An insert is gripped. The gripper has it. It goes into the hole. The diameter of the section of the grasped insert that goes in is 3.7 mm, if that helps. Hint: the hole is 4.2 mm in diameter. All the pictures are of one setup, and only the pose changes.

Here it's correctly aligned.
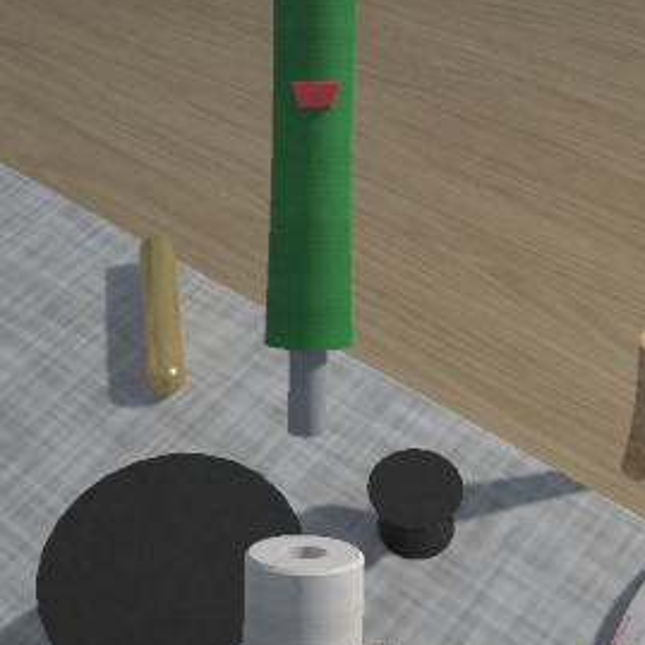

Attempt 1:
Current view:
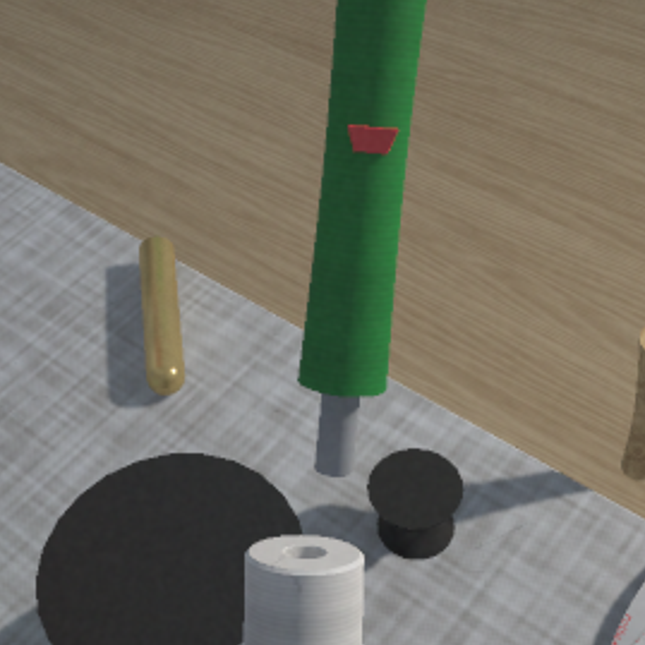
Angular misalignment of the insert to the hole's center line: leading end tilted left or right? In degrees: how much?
left, 4°
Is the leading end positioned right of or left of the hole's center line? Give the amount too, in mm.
right, 2.6 mm
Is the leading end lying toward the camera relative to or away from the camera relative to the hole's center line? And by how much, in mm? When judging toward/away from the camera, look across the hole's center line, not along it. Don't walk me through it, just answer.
toward, 0.9 mm
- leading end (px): [333, 470]
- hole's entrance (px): [304, 551]
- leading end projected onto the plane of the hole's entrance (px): [331, 555]

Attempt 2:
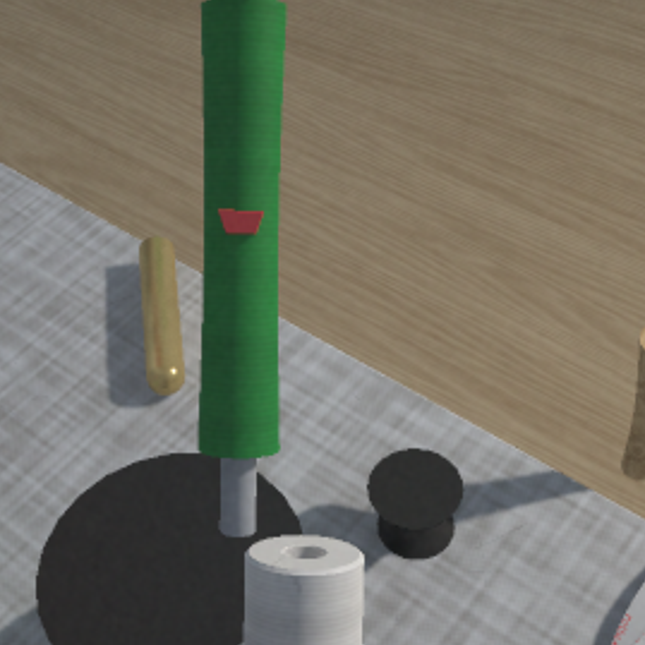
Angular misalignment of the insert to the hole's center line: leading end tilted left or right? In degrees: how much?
0°
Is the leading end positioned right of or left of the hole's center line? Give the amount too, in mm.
left, 6.8 mm
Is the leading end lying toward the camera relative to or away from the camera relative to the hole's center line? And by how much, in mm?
away, 5.8 mm
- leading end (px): [237, 531]
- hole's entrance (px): [304, 551]
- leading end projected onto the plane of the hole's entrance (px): [237, 533]

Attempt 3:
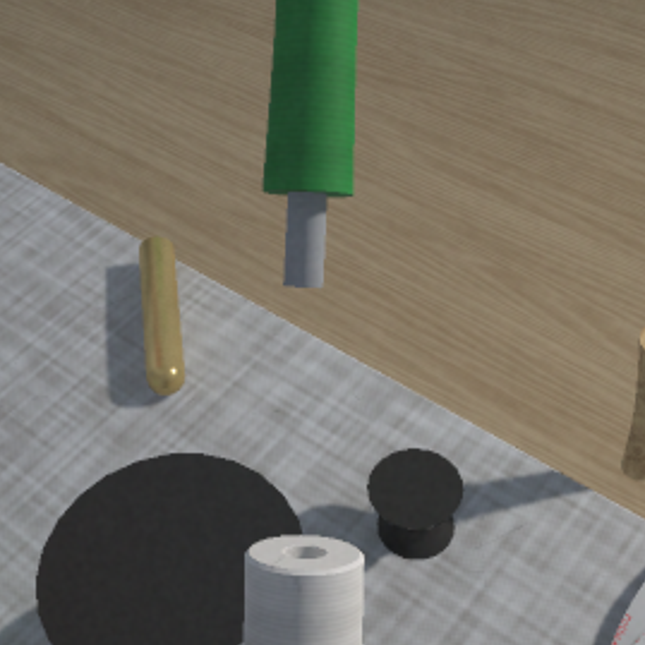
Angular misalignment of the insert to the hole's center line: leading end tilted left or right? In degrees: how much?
left, 2°
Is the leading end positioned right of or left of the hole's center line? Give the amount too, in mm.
left, 0.6 mm
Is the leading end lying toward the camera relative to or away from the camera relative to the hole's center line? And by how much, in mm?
toward, 3.3 mm
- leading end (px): [303, 287]
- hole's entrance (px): [304, 551]
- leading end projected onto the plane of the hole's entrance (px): [298, 562]

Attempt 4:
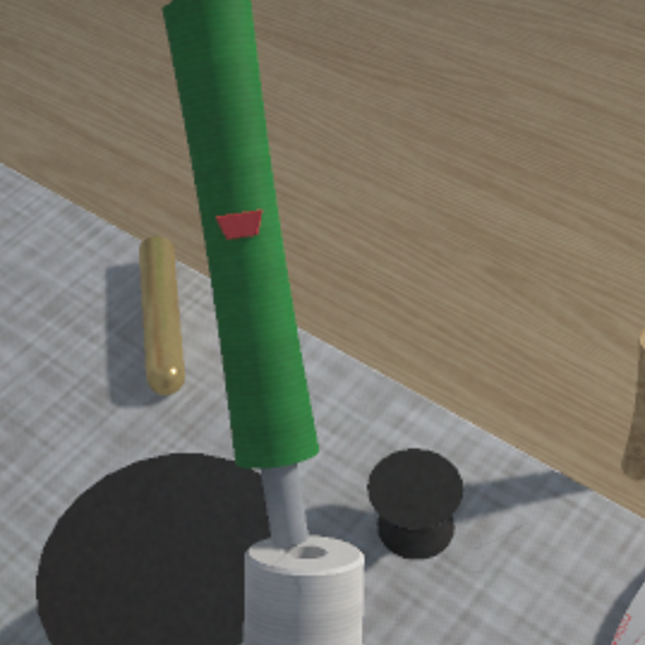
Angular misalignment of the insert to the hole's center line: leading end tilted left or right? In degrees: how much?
right, 10°
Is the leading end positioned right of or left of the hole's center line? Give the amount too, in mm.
left, 1.4 mm
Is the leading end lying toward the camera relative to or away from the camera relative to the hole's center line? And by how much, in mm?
away, 2.1 mm
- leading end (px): [290, 540]
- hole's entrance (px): [304, 551]
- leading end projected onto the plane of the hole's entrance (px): [290, 544]

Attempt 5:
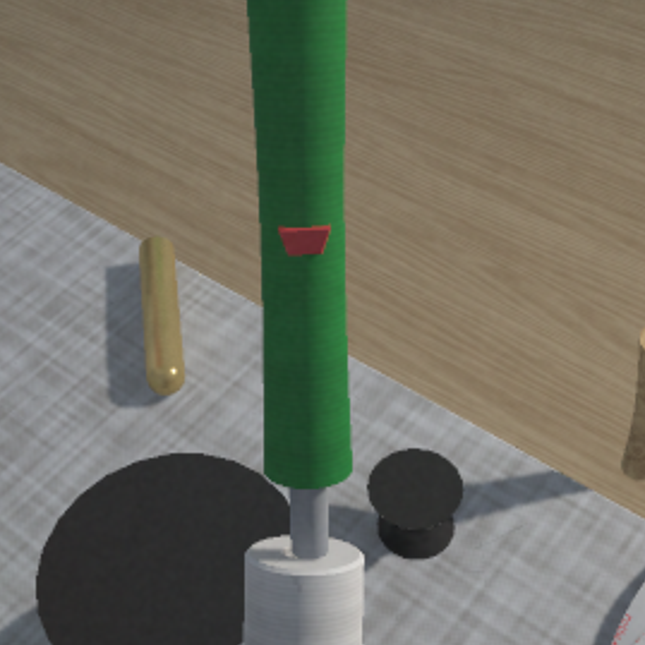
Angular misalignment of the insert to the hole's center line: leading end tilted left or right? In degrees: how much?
right, 2°
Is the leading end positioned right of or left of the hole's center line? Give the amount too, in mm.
right, 0.5 mm
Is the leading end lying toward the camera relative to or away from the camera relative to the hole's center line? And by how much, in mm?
toward, 1.0 mm
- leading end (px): [309, 550]
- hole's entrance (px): [304, 551]
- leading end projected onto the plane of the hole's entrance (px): [309, 555]

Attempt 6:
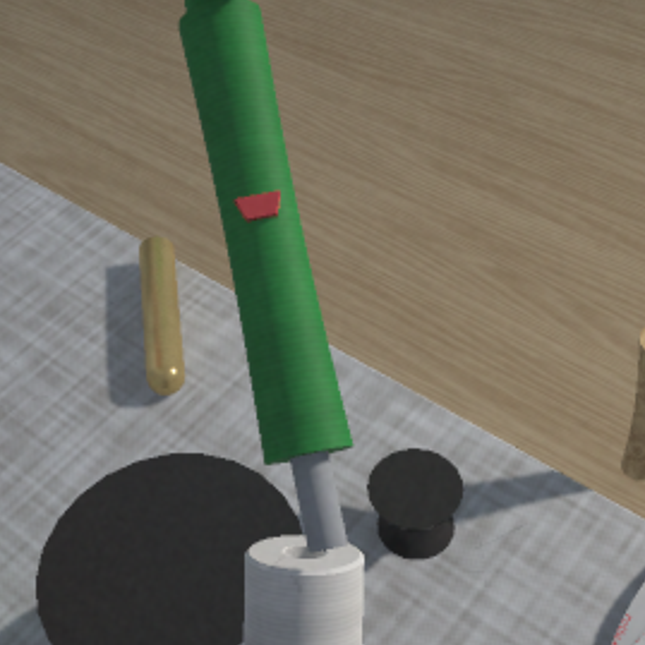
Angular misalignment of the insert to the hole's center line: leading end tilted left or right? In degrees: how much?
right, 13°
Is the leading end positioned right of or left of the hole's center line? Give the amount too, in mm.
right, 2.3 mm
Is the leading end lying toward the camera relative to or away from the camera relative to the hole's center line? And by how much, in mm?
toward, 7.2 mm
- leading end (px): [328, 549]
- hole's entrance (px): [304, 551]
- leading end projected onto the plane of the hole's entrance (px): [327, 577]

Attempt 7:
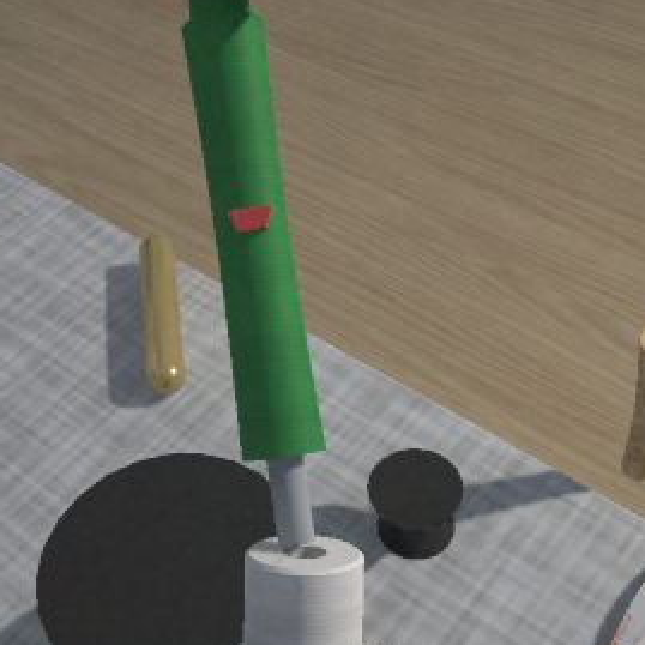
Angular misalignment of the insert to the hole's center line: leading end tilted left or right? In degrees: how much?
right, 9°
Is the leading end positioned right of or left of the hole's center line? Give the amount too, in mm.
left, 0.8 mm
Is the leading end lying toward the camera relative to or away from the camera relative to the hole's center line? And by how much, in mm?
away, 0.8 mm
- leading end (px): [296, 543]
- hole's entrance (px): [304, 551]
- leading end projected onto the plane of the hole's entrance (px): [296, 549]
